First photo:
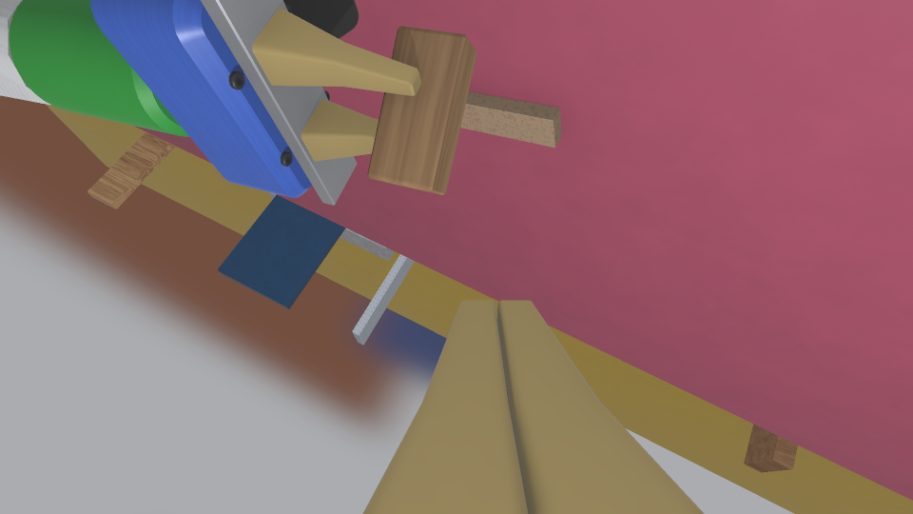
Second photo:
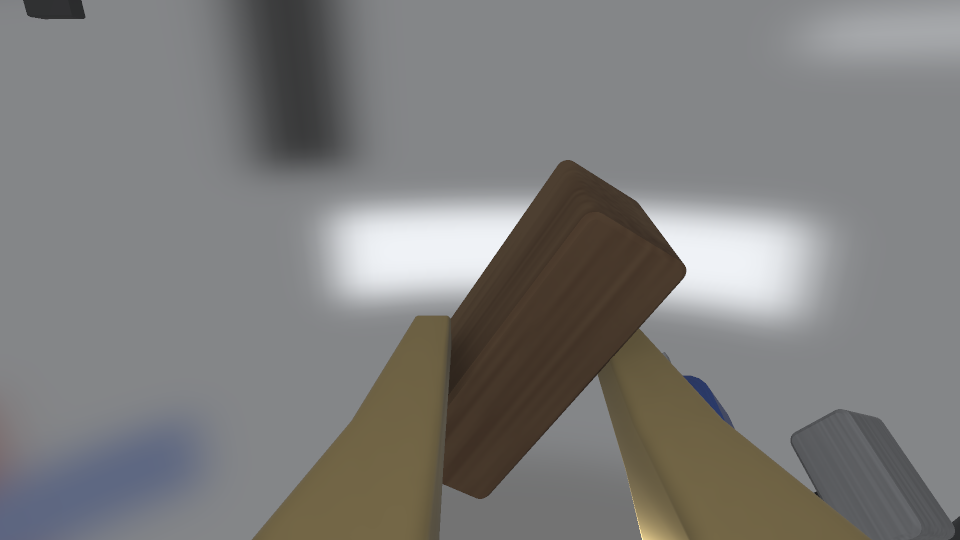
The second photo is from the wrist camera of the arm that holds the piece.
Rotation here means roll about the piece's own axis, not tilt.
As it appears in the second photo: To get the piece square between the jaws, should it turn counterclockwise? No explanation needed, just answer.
Yes

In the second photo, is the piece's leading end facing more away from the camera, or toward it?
Away

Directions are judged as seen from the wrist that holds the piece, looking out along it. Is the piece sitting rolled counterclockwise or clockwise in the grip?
Clockwise
